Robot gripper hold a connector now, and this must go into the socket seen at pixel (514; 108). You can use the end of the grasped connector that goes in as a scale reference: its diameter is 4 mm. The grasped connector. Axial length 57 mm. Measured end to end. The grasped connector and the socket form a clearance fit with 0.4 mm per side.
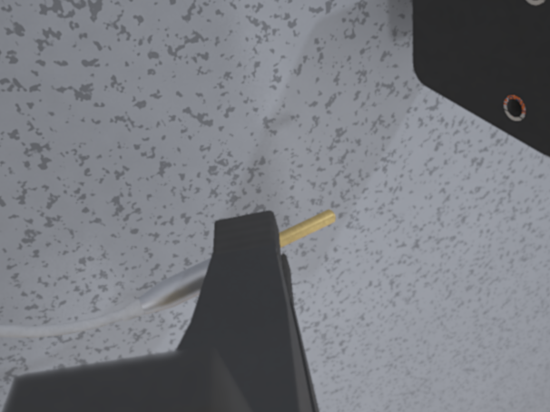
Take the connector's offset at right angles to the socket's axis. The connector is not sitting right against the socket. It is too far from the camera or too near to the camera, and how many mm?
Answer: Too far from the camera, by 25 mm.

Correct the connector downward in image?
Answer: No

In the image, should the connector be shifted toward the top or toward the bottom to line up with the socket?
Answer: Toward the top

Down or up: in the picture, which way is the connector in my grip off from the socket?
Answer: down
